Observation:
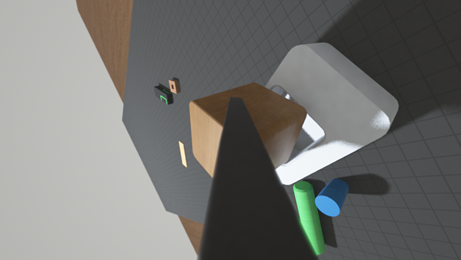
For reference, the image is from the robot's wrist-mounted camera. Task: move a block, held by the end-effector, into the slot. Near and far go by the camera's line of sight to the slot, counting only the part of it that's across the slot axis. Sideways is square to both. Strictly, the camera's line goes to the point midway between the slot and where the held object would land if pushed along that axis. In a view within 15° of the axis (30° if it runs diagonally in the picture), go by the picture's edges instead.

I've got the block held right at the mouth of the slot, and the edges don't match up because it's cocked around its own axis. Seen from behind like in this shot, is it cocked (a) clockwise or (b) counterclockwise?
b
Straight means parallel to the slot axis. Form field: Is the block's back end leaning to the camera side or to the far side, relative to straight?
The back end leans 4° to the far side.
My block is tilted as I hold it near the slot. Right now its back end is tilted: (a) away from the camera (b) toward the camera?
a
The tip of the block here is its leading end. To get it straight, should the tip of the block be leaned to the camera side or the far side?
Lean it 4° to the far side.
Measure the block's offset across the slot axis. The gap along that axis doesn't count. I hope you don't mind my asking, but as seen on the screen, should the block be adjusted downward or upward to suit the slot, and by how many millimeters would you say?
Downward, 10 mm
